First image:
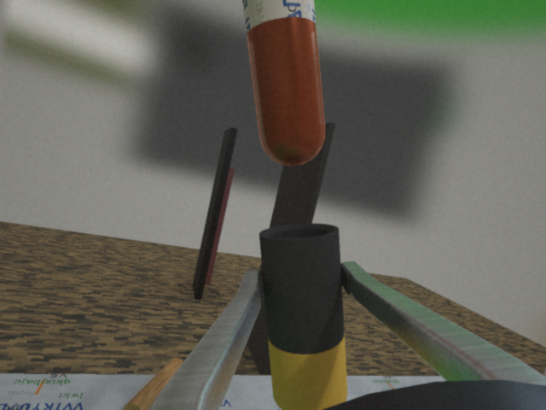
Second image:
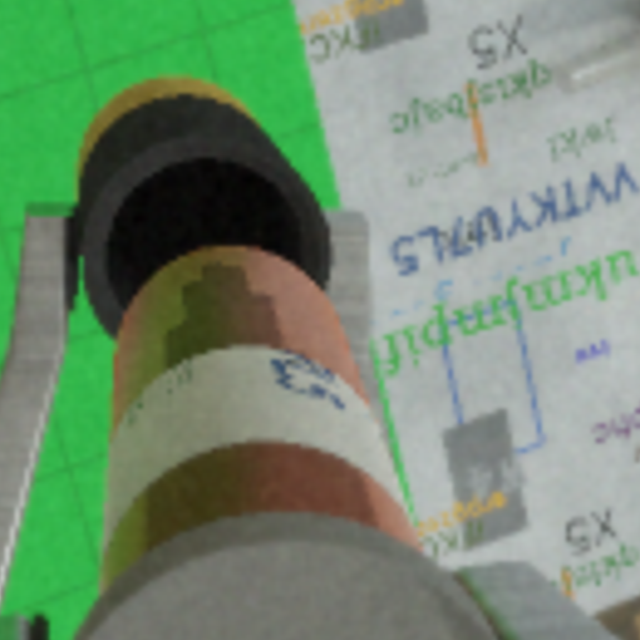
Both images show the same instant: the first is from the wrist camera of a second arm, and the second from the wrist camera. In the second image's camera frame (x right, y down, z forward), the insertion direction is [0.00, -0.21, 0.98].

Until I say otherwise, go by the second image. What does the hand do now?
Swing the gripped part's tail end 3° right and 2° up in the image, pivoting on its tip. Shift the gripped part 3.0 mm up in the image. Then push it straight in.
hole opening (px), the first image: [298, 230]
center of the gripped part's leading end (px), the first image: [295, 165]
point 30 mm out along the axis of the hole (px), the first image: [293, 162]
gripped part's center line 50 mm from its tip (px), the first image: [281, 39]
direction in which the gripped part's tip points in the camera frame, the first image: [0.12, 0.98, 0.17]
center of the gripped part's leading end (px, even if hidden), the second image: [225, 329]
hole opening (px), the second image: [205, 259]
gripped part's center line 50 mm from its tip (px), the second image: [246, 472]
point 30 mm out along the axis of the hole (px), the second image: [224, 308]
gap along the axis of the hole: 28.9 mm
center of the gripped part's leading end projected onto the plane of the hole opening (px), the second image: [207, 280]
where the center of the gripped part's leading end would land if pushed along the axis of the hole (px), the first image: [300, 231]

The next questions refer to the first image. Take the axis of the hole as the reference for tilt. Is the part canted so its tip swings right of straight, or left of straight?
Right
